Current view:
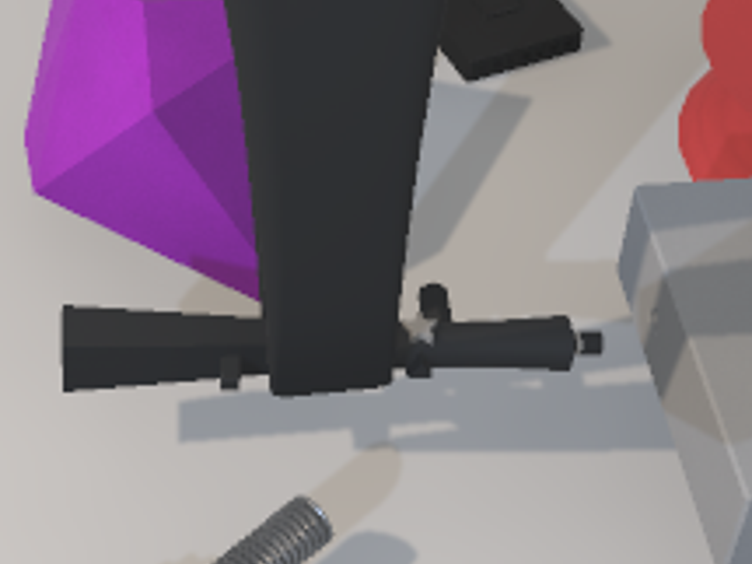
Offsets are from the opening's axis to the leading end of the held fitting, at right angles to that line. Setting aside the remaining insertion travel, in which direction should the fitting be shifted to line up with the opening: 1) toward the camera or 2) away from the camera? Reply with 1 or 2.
1

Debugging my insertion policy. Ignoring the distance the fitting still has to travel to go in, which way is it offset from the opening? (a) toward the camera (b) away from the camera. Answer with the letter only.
b

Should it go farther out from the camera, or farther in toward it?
Farther in toward the camera, 3.0 mm.

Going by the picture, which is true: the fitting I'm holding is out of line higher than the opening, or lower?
lower

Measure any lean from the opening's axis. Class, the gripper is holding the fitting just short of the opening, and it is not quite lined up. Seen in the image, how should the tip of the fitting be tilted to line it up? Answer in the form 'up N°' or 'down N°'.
up 3°

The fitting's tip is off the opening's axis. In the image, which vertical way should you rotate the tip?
Up

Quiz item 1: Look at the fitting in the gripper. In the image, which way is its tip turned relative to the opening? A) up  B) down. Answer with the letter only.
B
